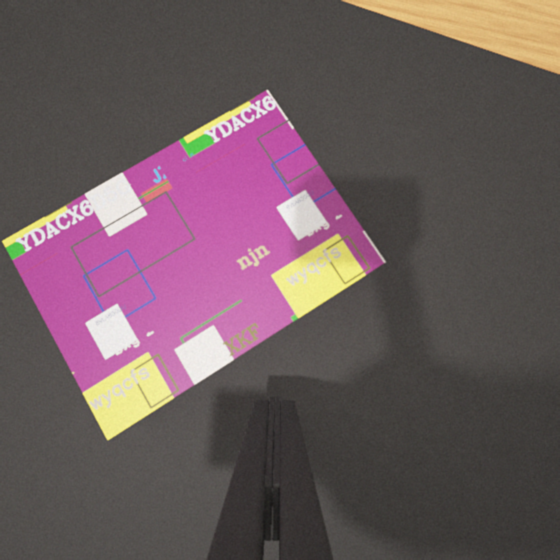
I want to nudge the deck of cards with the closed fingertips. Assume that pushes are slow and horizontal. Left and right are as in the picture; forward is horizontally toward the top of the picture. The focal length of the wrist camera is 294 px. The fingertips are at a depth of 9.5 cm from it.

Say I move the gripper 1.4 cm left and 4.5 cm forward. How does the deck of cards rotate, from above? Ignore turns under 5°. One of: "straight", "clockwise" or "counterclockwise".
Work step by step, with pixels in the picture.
The push goes from (274, 418) to (234, 280).
In the picture, it goes mostly up.
The center of mass is at (201, 257).
The push's line passes right of the center of mass.
Pushing up, right of the center of mass, turns it counterclockwise.
Answer: counterclockwise
